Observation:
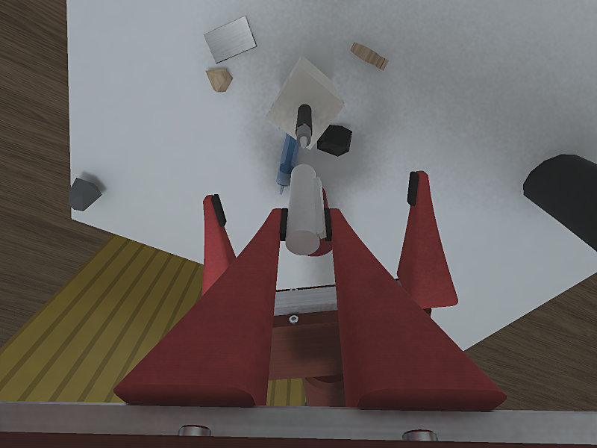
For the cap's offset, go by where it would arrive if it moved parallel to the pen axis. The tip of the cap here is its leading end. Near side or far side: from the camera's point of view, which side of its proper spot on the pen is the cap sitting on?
Far side
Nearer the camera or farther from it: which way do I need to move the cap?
Nearer the camera.
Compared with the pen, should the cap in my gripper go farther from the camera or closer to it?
It should go closer to the camera.
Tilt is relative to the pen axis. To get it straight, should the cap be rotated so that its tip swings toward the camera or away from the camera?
Away from the camera
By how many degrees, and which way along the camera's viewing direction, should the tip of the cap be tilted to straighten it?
4° away from the camera
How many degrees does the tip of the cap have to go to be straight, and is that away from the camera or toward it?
4°, away from the camera
